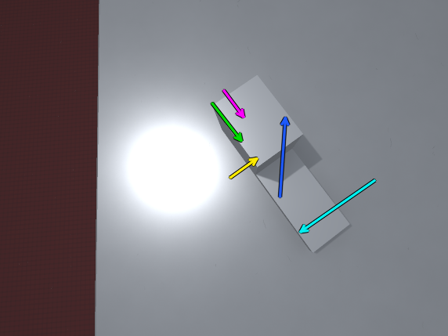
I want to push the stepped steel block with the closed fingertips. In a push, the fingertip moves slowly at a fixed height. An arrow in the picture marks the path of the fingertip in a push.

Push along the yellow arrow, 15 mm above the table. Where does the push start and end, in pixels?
From (230, 177) to (256, 158)

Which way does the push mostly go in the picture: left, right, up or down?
right

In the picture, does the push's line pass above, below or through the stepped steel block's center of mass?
Through it

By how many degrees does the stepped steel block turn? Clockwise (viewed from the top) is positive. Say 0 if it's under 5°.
0
